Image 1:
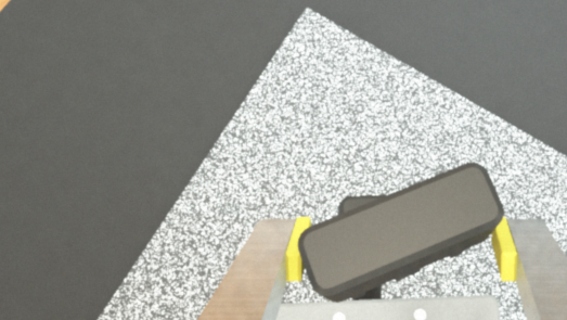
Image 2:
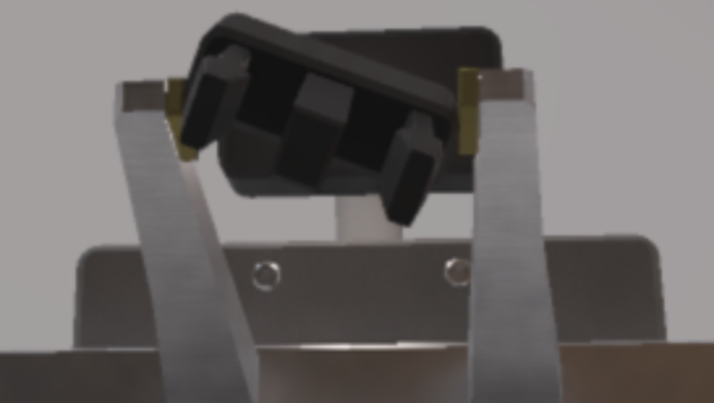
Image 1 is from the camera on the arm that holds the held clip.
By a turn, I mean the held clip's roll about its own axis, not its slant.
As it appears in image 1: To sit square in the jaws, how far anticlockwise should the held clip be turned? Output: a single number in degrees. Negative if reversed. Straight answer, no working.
-22.1
